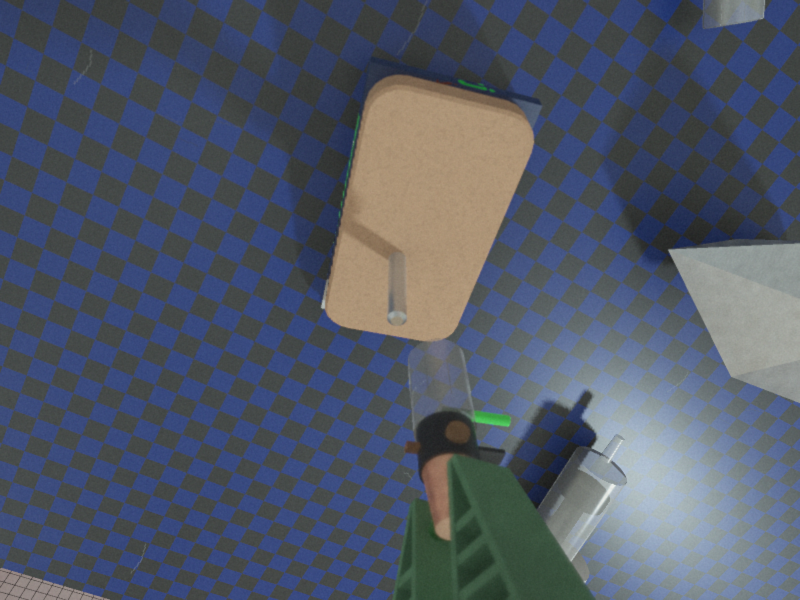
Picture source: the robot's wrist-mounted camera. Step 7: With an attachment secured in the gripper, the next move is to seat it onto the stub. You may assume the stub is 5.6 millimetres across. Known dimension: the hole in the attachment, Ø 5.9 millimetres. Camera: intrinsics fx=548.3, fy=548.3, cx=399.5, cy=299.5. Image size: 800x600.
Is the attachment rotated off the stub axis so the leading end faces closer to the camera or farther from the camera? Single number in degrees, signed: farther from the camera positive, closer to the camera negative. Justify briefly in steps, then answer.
Leading end at (435, 359)
30 mm back along its center line: (447, 449)
If it were straight, that would be at (442, 456)
The difference has a component of 5.9 px closer to the camera
At about 2.58 px/mm, that's 5.9 / 2.58 = 2.3 mm
Its rear end leans asin(2.3 / 30) = 4° that way, so its leading end points farther from the camera
Final answer: 4
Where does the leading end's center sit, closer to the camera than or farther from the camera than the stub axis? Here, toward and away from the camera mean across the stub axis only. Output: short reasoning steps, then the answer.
Leading end at (435, 359), stub at (396, 321)
Gap along the axis ≈ 9.7 mm
Pushed straight on, it lands at (434, 334)
Its miss has a component of 14.5 px farther from the camera
Scale that way ≈ 2.61 px/mm
Offset = 14.5 / 2.61 = 5.6 mm
Final answer: Farther
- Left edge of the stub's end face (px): (390, 321)
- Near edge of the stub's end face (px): (396, 316)
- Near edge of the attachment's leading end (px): (435, 337)
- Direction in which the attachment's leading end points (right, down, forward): [-0.04, -0.59, 0.81]
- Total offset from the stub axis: 11.6 mm
